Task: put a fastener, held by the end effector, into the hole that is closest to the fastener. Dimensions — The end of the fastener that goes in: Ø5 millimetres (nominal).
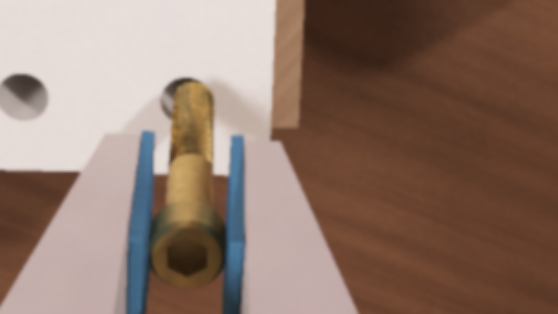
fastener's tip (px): (193, 100)
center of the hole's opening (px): (186, 101)
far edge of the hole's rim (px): (184, 125)
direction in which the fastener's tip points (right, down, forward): [0.01, -0.43, 0.90]
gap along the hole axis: 4.9 mm
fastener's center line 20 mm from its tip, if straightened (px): (187, 175)
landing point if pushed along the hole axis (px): (195, 83)

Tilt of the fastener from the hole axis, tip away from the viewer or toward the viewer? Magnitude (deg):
0 degrees

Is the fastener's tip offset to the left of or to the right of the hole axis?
right

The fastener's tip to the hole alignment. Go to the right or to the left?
left

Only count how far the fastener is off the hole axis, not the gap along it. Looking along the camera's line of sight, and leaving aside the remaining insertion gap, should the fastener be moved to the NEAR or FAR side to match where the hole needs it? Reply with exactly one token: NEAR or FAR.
FAR

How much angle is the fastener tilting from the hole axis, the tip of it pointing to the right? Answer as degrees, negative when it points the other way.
-1

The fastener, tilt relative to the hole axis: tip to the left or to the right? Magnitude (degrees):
1 degree left
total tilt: 1 degree
